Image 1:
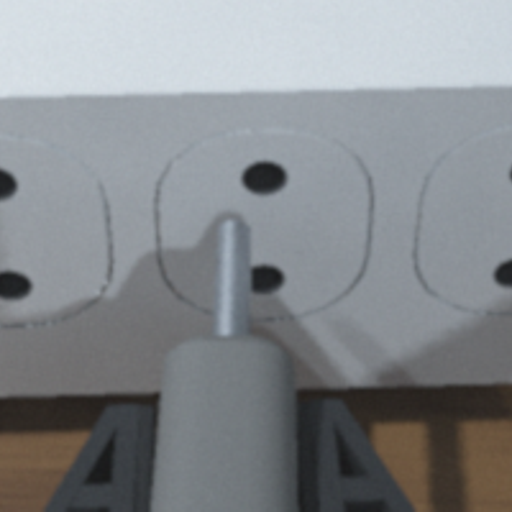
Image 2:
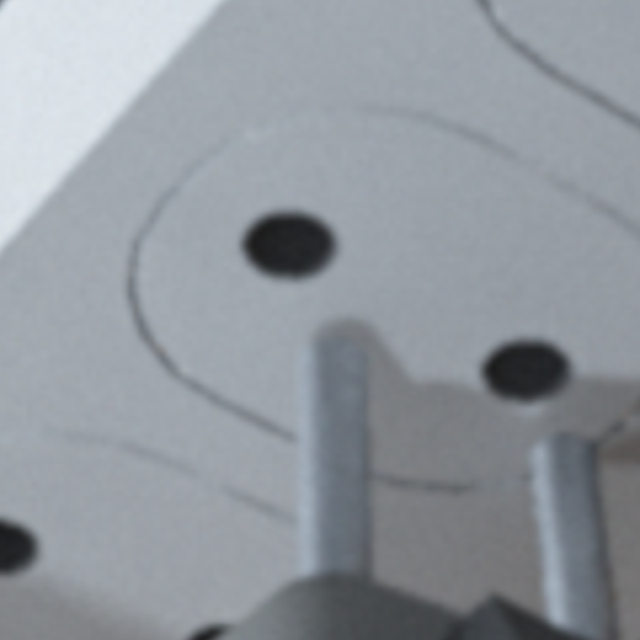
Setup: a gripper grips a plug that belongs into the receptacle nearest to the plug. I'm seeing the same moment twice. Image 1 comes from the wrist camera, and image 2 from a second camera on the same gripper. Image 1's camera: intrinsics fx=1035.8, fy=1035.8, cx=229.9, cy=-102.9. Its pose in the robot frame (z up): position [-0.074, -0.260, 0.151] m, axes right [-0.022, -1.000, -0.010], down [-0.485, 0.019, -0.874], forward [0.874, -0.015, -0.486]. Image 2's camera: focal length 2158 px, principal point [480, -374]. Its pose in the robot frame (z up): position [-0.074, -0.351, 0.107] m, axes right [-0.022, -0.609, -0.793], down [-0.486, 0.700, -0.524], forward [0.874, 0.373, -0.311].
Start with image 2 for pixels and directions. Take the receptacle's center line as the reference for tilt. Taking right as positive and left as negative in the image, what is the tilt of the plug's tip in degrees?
-3.0°
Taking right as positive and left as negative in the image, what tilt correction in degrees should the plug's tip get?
3.0°
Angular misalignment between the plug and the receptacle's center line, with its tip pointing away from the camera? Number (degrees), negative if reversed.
-6.3
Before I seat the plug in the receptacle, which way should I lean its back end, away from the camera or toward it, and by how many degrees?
Toward the camera, by 6.3 degrees.
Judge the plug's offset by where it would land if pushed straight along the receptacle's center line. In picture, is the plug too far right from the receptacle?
Yes
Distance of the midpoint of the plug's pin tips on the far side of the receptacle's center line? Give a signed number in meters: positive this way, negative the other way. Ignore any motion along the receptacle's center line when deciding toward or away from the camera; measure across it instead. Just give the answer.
+0.007
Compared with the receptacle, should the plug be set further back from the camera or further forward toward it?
Further forward
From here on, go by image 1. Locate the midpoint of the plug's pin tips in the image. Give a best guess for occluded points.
[235, 271]
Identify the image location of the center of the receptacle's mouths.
[264, 230]
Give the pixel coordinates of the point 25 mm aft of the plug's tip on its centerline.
[229, 458]
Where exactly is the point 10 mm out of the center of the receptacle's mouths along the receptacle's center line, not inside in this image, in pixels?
[268, 291]
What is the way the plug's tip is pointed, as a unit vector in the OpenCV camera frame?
[0.03, -0.58, 0.82]
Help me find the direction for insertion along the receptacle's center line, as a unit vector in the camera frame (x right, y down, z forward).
[-0.02, -0.49, 0.87]
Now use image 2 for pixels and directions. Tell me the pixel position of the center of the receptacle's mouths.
[410, 310]
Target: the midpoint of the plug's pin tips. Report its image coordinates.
[450, 401]
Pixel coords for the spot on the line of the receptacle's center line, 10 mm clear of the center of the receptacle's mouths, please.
[409, 436]
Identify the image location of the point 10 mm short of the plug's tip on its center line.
[460, 542]
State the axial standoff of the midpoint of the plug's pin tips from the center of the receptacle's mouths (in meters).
0.001 m
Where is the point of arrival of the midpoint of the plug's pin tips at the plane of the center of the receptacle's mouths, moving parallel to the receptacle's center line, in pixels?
[450, 385]
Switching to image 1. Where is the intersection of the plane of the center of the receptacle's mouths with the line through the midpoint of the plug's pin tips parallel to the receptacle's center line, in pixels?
[235, 263]
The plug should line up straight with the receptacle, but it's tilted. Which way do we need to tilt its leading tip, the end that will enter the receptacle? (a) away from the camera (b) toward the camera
a
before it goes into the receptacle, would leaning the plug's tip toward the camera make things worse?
yes
